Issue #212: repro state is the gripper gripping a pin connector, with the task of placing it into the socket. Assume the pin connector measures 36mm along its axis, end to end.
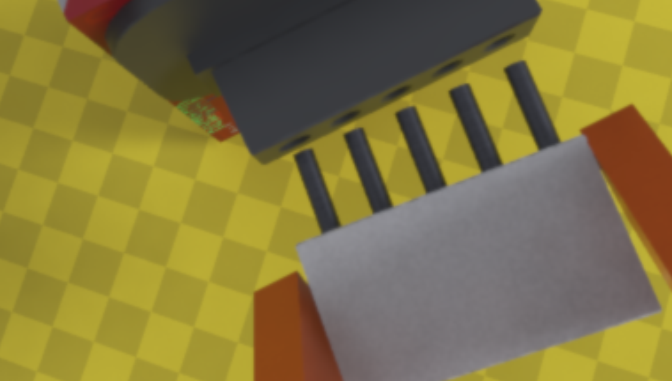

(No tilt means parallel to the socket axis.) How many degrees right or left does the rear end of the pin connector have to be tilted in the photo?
6° right.
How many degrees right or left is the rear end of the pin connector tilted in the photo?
6° left.
